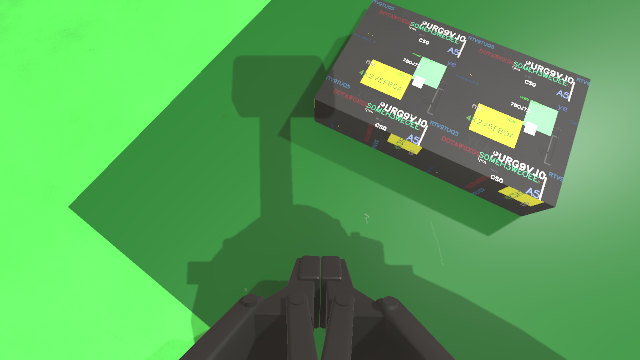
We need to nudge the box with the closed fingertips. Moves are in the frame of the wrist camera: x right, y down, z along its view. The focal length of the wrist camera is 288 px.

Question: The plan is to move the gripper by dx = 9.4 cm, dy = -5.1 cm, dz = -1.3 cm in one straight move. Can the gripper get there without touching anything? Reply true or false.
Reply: true
